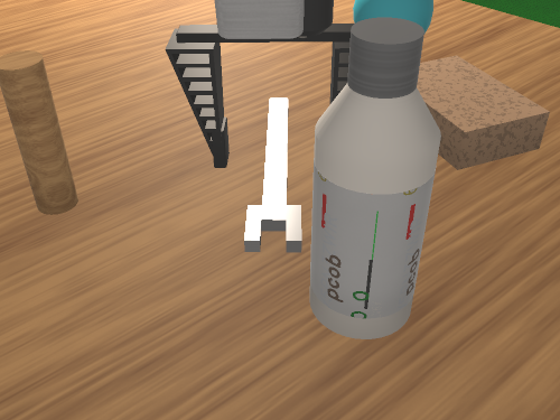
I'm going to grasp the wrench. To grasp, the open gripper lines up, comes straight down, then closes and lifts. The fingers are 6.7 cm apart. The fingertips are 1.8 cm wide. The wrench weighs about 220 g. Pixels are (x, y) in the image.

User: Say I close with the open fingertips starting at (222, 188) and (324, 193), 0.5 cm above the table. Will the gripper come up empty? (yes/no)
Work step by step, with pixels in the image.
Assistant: Way in: clear.
The fingers overlap it by 0.4 cm from their tips.
Width at the pads: 1.5 cm
Once gripped, the pads press on it head-on.
Weight: about 220 g
Center of mass: (276, 168), 2.6 cm horizontally from the middle of where it's gripped
The pads can hold that.
Answer: no
